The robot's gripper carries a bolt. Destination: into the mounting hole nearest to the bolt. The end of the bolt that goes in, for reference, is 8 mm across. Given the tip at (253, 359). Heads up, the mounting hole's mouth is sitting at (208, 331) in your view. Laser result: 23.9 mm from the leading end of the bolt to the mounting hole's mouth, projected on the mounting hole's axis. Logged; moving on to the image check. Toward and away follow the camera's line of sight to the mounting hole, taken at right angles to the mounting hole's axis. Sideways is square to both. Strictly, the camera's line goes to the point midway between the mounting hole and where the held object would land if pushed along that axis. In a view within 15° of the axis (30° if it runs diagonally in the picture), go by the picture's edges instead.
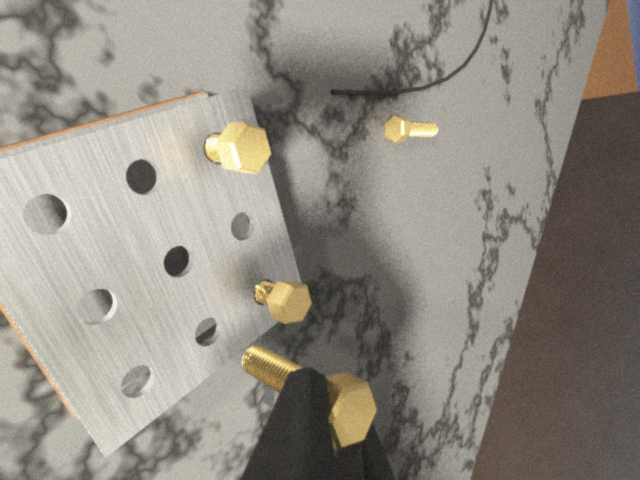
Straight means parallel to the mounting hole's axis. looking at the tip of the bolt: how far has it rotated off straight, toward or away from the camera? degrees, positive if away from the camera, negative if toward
+9°
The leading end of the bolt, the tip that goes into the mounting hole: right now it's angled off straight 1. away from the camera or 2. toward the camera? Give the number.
1
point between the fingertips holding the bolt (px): (330, 387)
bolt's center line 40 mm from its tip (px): (355, 416)
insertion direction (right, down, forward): [-0.72, -0.15, 0.68]
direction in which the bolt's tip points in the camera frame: [-0.64, -0.07, 0.77]
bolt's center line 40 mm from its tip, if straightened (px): (369, 425)
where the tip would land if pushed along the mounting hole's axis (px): (207, 333)
